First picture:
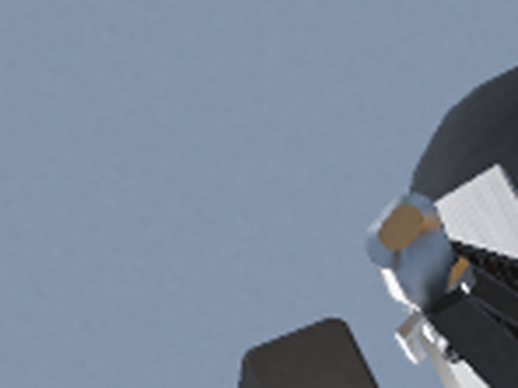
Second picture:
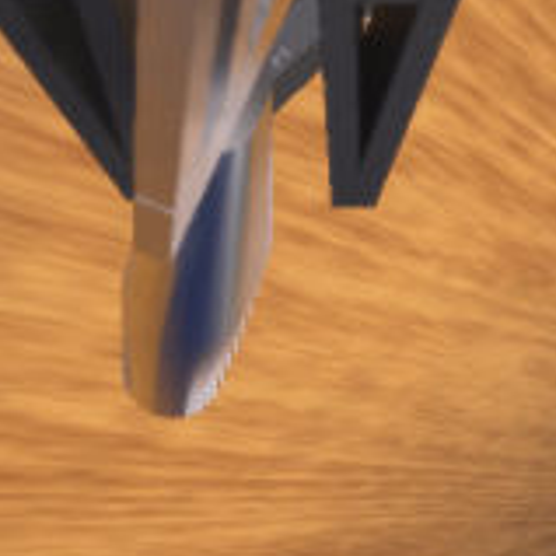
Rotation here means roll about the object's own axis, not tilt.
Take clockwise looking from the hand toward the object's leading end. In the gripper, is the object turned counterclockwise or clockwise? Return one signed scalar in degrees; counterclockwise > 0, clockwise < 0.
-21
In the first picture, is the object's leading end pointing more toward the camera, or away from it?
Toward
